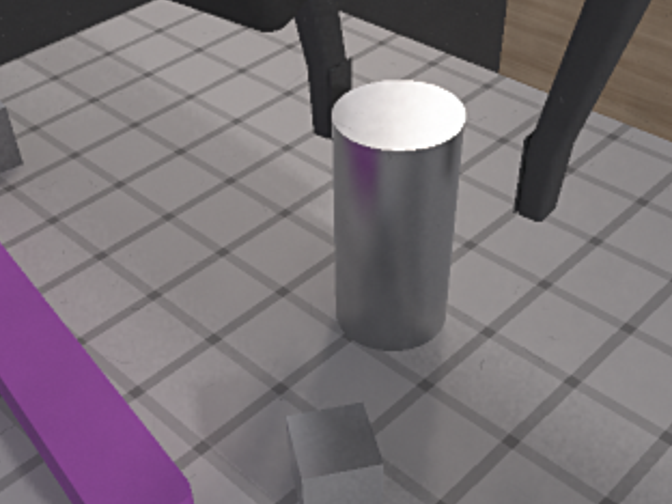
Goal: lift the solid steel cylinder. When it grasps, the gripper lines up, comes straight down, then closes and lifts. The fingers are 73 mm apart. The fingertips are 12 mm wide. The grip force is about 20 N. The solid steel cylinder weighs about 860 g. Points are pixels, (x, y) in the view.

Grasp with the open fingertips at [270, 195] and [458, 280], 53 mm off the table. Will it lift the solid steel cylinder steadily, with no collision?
No
